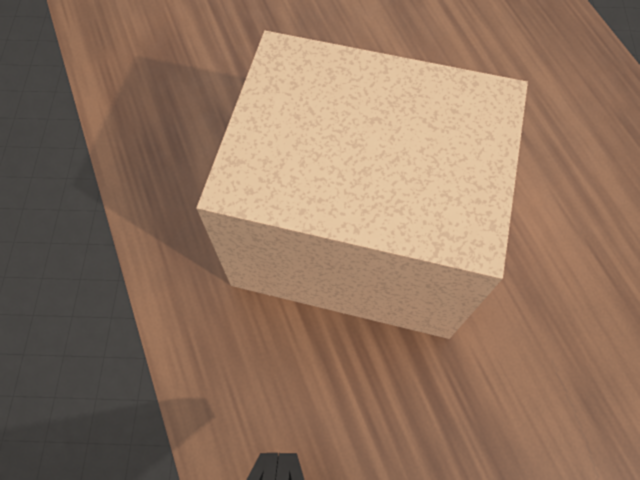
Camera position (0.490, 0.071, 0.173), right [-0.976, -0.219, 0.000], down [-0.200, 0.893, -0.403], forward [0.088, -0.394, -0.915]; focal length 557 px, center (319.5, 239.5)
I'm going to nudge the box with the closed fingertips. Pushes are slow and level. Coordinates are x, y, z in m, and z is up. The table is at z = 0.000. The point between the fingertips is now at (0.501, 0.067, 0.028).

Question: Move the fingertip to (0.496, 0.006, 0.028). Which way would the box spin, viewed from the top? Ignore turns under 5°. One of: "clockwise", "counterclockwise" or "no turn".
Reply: no turn

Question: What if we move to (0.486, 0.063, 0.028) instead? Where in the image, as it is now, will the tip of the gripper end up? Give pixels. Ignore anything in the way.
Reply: (341, 454)
